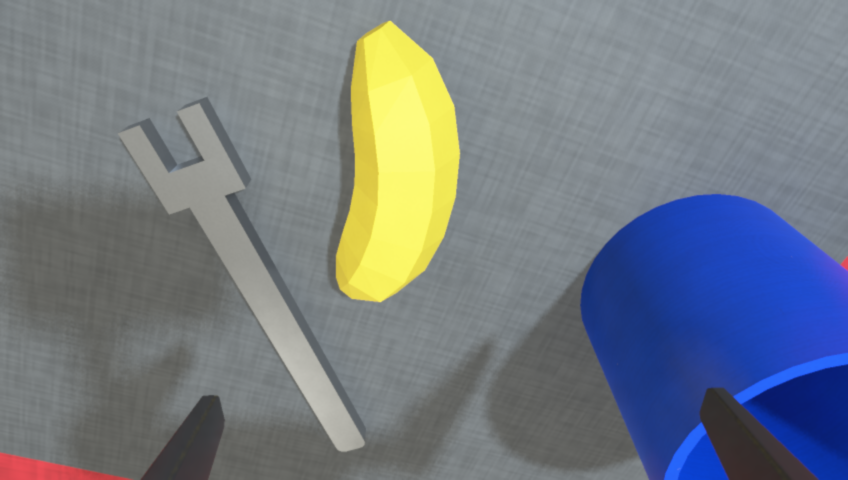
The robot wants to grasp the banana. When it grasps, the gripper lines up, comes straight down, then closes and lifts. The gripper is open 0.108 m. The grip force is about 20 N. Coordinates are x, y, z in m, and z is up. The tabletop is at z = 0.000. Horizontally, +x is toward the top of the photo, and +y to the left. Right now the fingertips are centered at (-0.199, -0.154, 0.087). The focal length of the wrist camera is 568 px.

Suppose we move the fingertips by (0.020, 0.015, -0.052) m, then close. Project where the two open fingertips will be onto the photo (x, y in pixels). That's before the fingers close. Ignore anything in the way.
(211, 223) and (587, 218)

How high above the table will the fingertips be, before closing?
0.035 m

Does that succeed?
No.

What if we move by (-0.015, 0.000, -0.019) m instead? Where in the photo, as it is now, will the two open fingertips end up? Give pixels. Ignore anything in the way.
(253, 397) and (657, 391)
